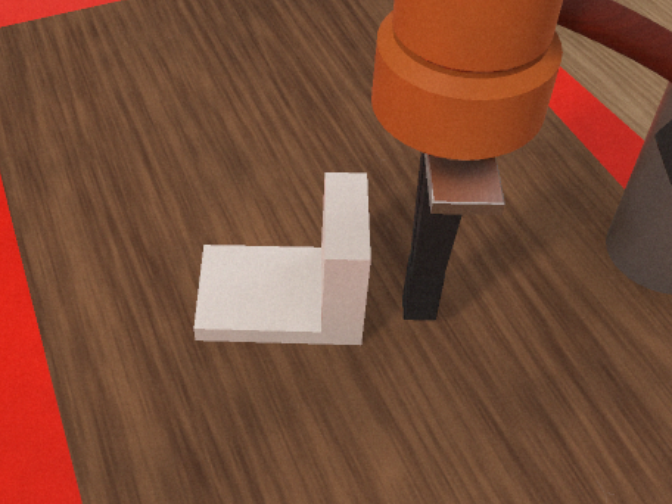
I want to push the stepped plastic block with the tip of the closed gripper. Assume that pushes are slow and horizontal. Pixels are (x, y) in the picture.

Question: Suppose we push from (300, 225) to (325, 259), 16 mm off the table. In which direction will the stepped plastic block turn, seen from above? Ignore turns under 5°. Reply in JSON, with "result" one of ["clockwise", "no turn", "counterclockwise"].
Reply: {"result": "clockwise"}
